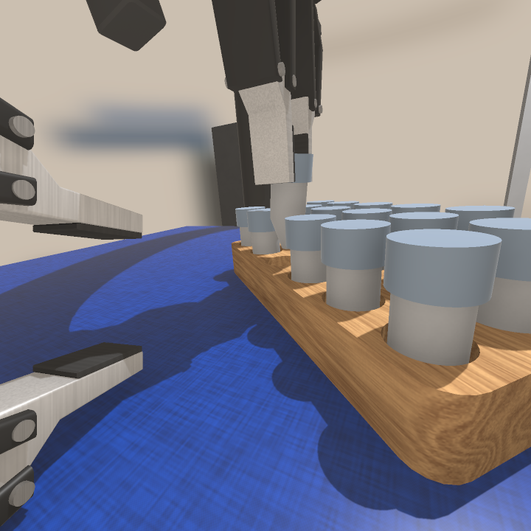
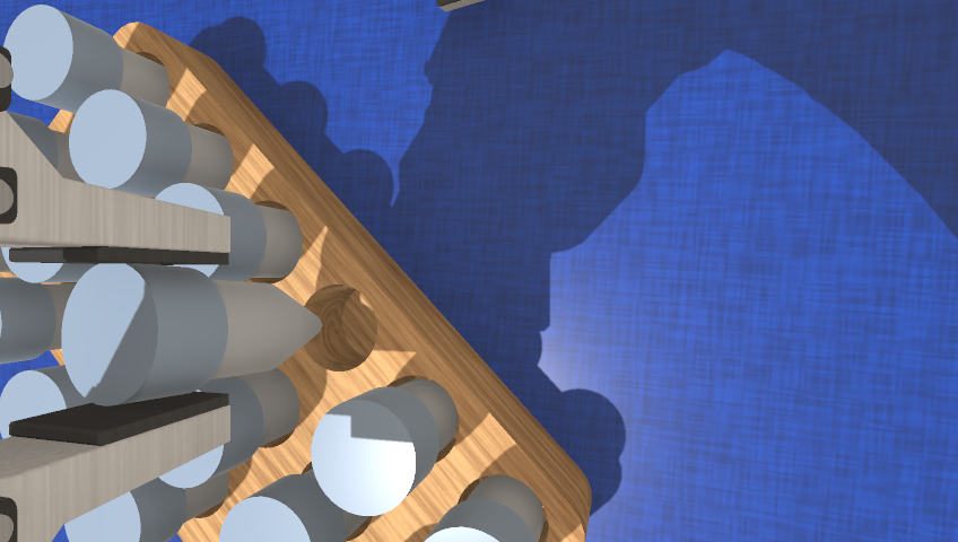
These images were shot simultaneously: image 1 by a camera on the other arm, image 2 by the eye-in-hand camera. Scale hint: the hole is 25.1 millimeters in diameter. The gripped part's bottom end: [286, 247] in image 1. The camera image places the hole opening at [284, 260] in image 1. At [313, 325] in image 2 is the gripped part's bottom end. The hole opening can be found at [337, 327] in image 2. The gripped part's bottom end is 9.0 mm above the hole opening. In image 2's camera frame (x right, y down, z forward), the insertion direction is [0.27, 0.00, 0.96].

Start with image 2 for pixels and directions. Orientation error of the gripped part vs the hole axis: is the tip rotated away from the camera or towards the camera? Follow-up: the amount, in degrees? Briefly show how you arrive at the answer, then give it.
Tip at [313, 325]
50 mm back along its center line: [135, 331]
If it were straight, that would be at [158, 350]
The difference has a component of 21.9 px away from the camera
At about 4.35 px/mm, that's 21.9 / 4.35 = 5.0 mm
Its rear end leans asin(5.0 / 50) = 6° that way, so its tip points towards the camera
So: Towards, 6°
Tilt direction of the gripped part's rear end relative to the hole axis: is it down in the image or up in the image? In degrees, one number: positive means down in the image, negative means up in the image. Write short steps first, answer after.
Tip at [313, 325]
50 mm back along its center line: [135, 331]
If it were straight, that would be at [158, 350]
The difference has a component of 22.1 px up in the image
At about 5.46 px/mm, that's 22.1 / 5.46 = 4.0 mm
Its rear end leans asin(4.0 / 50) = 5° that way, so its tip points down in the image
So: -5
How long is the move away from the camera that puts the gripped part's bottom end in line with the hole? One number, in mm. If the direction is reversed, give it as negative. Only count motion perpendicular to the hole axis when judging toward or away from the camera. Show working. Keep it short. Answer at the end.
Image 2: tip at [313, 325], hole at [337, 327]
Image 1: tip at [286, 247], hole at [284, 260]
Let g be the gap along the axis, d the offset away from image 2's camera, and s the offset downward in image 2
s ≈ -1.8 mm
In image 2 it looks 6.0 mm out along the axis: 0.51 g + 0.86 d + 0.01 s = 6.0
In image 1 it looks 8.1 mm out along the axis: 0.96 g - 0.05 d + 0.26 s = 8.1
Solving: g = 9.0 mm, d = 1.7 mm
So: -1.7
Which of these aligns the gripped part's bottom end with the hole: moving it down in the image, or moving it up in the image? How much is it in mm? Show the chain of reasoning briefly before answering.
Tip at [313, 325], hole at [337, 327]
Gap along the axis ≈ 9.0 mm
Pushed straight in, it lands at [331, 322]
Its miss has a component of 6.4 px up in the image
Scale that way ≈ 3.49 px/mm
Offset = 6.4 / 3.49 = 1.8 mm
So: Down, 1.8 mm
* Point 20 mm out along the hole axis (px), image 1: [283, 230]
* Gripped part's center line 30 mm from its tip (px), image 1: [288, 199]
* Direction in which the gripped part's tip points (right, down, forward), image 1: [-0.01, 0.93, 0.38]
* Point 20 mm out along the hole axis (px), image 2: [295, 335]
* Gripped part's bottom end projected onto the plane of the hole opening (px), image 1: [286, 261]
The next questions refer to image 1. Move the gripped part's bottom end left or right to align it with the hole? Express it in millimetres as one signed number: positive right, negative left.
-1.3
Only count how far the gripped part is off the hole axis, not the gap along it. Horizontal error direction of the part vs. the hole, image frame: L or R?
R
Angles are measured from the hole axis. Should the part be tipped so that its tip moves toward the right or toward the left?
Its tip should move toward the right.
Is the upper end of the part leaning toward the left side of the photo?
No
